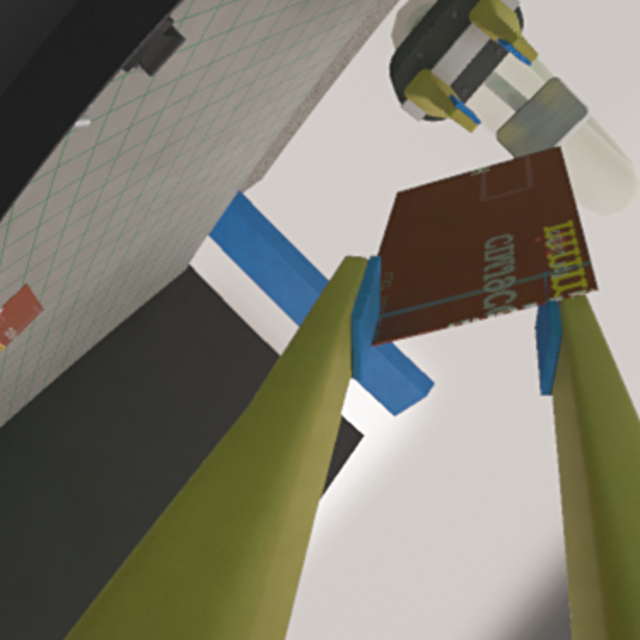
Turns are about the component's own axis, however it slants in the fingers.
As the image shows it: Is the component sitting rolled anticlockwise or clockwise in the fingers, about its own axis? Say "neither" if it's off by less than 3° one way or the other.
Anticlockwise
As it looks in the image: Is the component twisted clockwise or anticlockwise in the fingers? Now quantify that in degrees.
22.1° anticlockwise
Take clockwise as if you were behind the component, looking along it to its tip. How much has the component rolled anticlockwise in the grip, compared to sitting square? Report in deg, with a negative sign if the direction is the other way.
22.1
